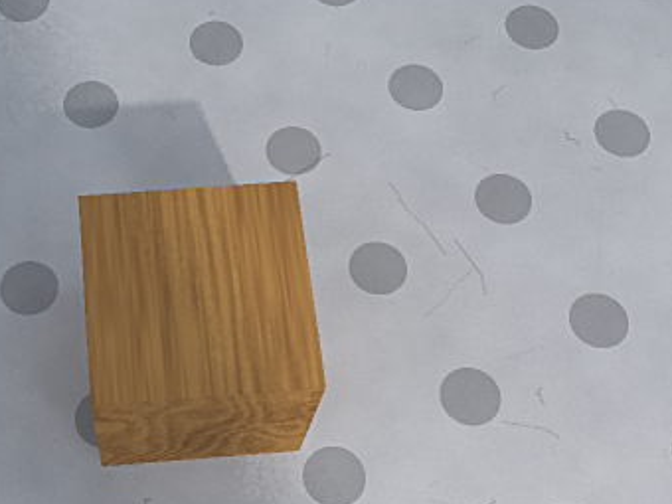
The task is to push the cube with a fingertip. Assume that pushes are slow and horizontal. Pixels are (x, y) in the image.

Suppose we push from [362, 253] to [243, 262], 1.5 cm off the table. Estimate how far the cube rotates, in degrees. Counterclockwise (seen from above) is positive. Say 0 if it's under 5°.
19
